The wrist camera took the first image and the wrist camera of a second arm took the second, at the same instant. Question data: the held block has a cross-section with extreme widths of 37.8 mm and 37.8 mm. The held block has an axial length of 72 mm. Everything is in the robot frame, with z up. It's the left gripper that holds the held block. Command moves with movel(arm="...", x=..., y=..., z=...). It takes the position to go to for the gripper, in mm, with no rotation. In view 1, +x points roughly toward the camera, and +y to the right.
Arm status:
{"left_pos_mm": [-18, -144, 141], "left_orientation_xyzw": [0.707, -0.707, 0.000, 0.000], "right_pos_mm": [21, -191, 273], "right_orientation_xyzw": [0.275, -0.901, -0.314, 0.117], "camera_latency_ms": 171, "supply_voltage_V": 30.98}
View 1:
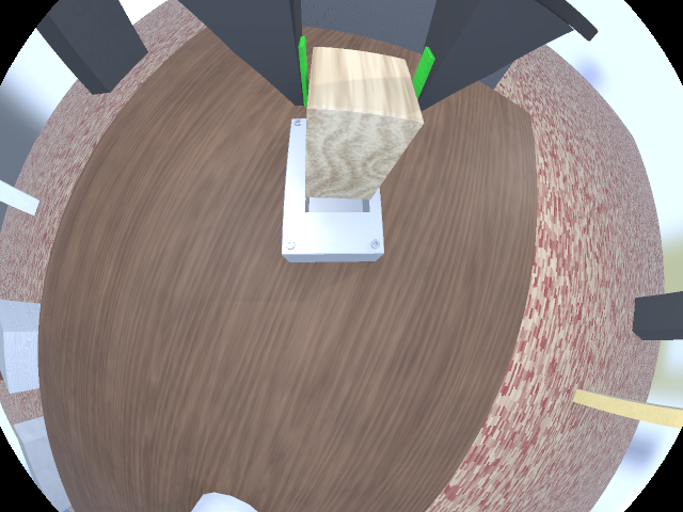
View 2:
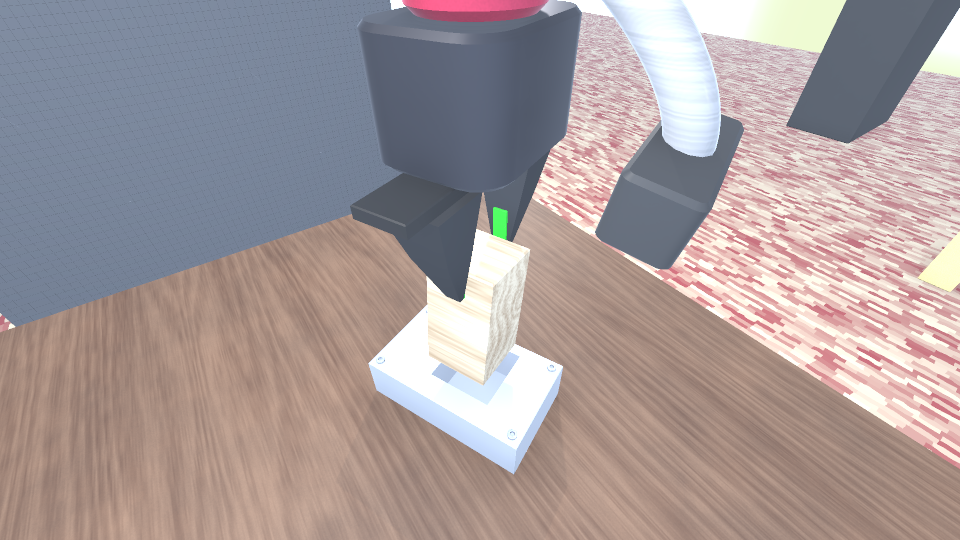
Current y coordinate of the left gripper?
-144
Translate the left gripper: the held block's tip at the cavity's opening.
movel(arm="left", x=-16, y=-144, z=128)
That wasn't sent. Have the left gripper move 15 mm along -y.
movel(arm="left", x=-18, y=-159, z=141)
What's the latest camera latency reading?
171 ms
